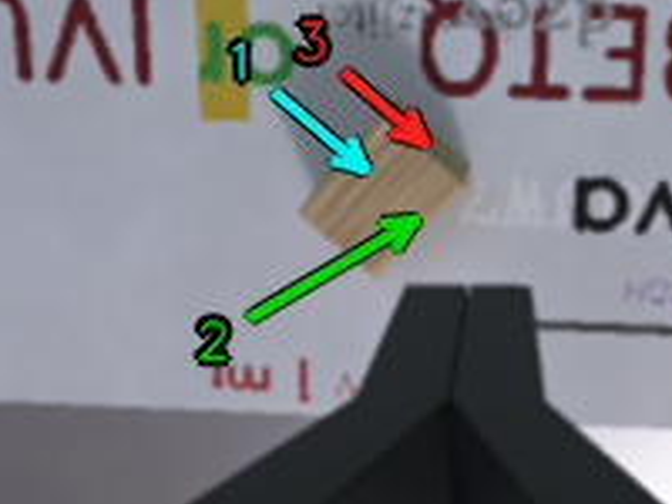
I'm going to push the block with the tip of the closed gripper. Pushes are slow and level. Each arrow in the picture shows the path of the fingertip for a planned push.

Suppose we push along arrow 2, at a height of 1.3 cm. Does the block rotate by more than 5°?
Yes.
